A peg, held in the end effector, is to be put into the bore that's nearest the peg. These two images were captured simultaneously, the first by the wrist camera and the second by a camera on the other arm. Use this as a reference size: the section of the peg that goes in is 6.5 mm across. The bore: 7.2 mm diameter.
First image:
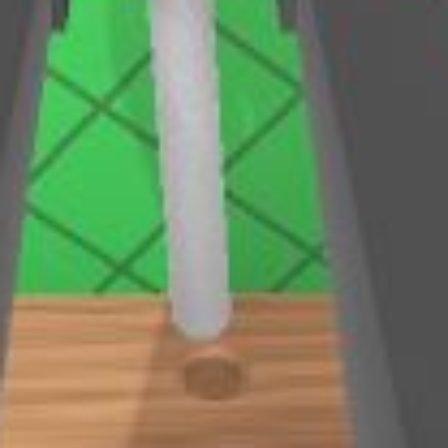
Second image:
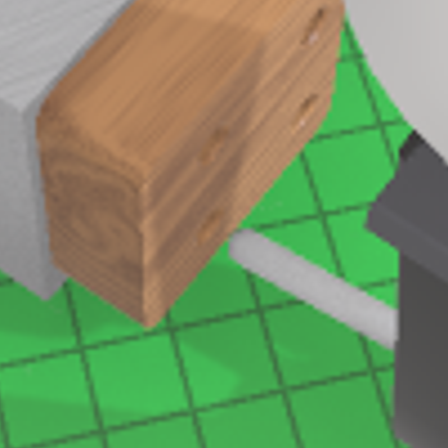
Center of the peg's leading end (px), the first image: (202, 331)
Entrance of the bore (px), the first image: (214, 373)
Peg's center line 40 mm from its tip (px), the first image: (182, 24)
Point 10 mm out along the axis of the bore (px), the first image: (215, 302)
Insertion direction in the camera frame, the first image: [-0.02, 0.91, 0.42]
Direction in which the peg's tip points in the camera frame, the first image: [0.05, 0.90, 0.42]
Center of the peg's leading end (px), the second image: (230, 238)
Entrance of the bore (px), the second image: (209, 225)
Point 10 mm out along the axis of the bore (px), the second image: (255, 255)
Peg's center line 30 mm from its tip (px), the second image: (376, 320)
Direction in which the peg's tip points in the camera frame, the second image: [-0.84, -0.48, 0.24]
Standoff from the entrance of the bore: 3.7 mm
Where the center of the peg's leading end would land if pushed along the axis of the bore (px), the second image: (213, 227)
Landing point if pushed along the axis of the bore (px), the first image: (202, 357)

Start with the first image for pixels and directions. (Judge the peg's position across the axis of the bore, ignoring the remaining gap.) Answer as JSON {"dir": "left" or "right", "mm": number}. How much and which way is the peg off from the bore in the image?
{"dir": "left", "mm": 1.4}

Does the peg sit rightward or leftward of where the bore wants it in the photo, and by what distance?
Leftward, 1.4 mm

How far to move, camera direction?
2.5 mm toward the camera.

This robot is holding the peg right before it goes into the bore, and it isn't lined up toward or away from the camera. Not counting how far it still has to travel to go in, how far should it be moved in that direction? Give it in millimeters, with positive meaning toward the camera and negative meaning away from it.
+2.5 mm

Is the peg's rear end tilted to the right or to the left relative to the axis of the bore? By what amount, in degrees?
Left, 4 degrees

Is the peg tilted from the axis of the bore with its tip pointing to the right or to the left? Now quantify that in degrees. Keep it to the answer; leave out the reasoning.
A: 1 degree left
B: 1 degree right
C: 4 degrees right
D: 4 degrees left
C
